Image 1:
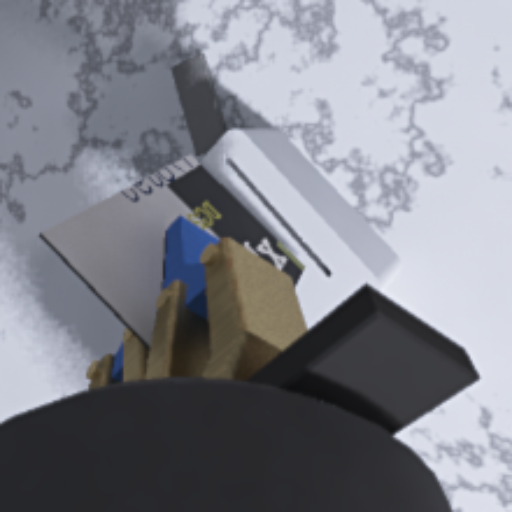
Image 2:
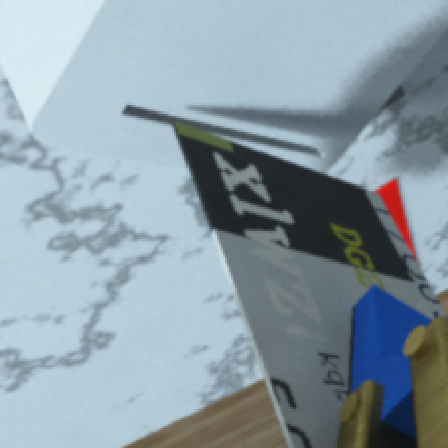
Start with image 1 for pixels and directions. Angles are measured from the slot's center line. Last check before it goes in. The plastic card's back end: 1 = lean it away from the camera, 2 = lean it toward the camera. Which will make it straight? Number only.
1

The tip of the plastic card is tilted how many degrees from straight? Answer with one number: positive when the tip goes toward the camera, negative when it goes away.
-4.2°

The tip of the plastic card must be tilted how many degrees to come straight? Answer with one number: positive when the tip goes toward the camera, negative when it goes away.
+4.2°

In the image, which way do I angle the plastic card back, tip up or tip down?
Tip down

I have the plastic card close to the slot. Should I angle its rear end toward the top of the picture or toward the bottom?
Top

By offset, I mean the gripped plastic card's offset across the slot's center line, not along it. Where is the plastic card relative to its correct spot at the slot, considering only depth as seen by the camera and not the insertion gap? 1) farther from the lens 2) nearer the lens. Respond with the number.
1

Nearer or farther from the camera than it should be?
farther

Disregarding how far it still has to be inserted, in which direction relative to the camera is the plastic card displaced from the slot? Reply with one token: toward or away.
away

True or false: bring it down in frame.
True

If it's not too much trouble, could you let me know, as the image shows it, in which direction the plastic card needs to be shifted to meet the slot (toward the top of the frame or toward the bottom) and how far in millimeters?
Toward the bottom of the frame, 4.0 mm

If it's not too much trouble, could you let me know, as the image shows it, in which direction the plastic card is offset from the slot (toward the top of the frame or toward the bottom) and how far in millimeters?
Toward the top of the frame, 4.0 mm
